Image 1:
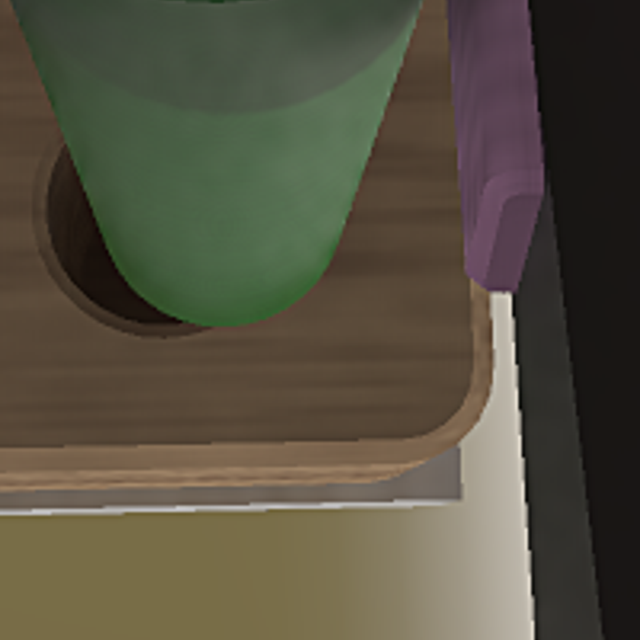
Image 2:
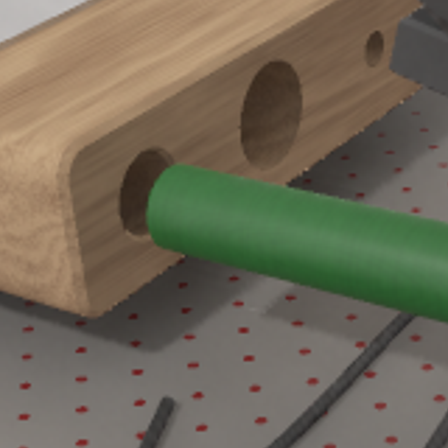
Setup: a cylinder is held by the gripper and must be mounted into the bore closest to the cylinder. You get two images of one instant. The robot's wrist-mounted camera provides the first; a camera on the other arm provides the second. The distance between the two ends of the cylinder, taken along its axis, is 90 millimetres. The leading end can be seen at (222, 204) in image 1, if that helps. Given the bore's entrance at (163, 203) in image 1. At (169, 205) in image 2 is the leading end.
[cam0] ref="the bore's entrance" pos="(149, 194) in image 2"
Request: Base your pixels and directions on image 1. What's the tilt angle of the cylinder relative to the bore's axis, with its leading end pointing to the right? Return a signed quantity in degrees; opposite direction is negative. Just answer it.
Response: 0
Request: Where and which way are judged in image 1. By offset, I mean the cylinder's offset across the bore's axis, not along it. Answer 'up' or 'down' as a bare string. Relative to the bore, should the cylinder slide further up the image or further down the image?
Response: up
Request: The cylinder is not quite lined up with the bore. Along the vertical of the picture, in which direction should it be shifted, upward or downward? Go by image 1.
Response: Upward
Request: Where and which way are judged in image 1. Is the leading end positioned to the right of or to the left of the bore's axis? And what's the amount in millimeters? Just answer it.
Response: 3.8 mm right
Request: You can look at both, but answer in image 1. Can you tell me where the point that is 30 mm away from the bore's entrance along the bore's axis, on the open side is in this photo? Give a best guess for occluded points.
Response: (148, 123)
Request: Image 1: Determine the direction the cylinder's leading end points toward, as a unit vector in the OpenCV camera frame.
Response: [-0.01, 0.31, 0.95]
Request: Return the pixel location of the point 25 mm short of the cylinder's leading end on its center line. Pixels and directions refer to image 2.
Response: (291, 235)
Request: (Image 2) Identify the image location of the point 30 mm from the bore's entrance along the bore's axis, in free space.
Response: (291, 228)
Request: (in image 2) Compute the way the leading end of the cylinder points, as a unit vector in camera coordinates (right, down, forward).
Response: [-0.81, -0.27, 0.52]
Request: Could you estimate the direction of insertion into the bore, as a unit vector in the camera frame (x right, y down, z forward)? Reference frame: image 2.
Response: [-0.81, -0.27, 0.52]
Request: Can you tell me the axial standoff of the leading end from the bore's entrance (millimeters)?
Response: 7.5
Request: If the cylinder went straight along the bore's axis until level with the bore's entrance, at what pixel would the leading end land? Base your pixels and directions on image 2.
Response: (135, 197)
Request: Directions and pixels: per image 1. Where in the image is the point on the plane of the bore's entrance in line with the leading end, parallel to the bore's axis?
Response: (222, 220)
